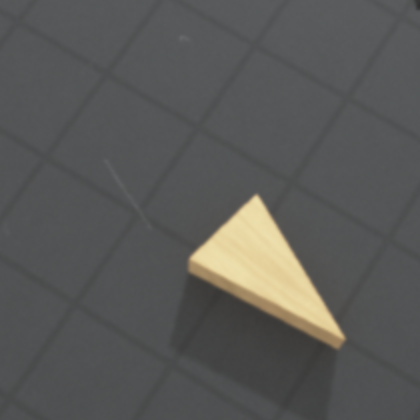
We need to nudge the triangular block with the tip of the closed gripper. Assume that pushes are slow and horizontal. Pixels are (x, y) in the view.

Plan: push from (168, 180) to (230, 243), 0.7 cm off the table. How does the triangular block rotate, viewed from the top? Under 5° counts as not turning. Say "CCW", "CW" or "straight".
straight
